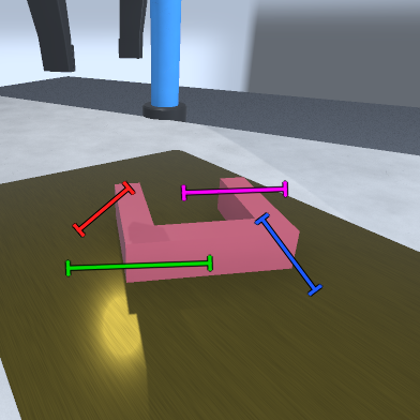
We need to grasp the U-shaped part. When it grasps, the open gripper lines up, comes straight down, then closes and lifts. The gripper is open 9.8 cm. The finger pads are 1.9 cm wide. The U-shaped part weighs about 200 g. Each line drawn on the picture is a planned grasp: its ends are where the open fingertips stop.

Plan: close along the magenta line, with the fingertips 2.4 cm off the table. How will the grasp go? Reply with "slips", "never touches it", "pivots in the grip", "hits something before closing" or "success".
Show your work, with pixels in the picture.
Open fingertips: [183, 192] and [285, 189]
Way in: clear.
The fingers overlap it by 0.8 cm from their tips.
Width at the pads: 2.4 cm
Once gripped, the pads press on it head-on.
Weight: about 200 g
Center of mass: [197, 228], 7.2 cm horizontally from the middle of where it's gripped
The pads can hold that.
Answer: success
